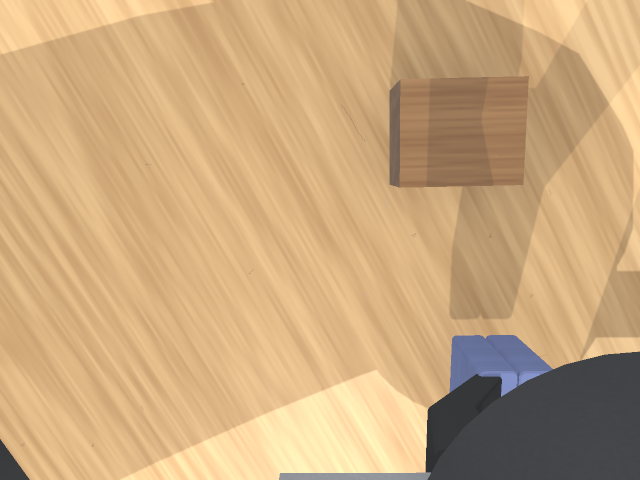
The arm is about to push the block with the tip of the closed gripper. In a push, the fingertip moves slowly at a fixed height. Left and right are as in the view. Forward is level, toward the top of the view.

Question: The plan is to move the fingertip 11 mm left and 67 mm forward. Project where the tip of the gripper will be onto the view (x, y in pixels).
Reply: (459, 161)

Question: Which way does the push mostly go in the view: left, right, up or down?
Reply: up

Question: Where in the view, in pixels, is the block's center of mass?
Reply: (452, 135)

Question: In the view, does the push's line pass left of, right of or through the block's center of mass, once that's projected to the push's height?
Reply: Through it

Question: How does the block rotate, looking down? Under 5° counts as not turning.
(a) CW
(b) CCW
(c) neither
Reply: c
